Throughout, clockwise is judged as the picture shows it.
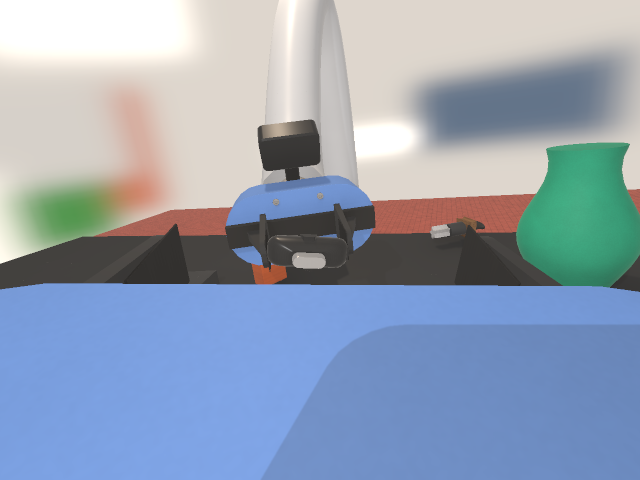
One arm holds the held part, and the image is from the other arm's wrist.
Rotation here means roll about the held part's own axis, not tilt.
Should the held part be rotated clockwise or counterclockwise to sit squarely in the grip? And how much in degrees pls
11 degrees counterclockwise
